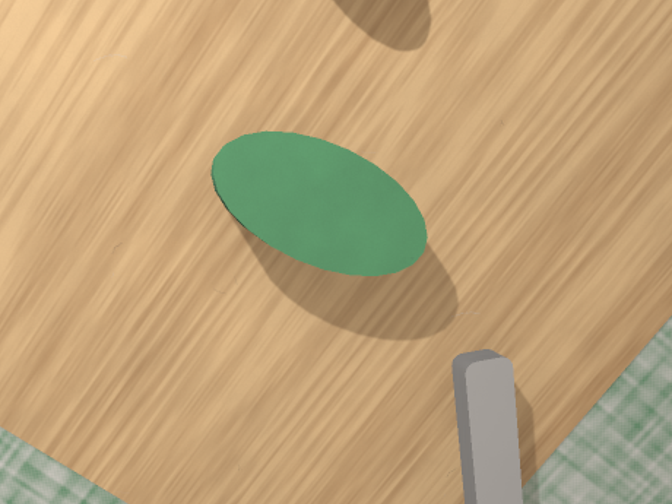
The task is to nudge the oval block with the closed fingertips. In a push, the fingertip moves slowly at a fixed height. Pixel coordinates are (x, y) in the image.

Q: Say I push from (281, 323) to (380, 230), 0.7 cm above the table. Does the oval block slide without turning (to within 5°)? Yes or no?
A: No
